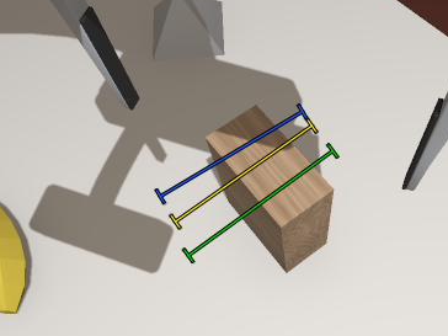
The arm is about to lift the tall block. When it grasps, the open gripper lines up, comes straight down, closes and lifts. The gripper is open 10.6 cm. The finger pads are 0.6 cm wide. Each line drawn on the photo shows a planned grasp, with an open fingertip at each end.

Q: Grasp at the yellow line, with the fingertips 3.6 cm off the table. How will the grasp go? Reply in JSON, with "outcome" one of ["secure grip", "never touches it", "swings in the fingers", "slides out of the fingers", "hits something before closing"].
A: {"outcome": "secure grip"}
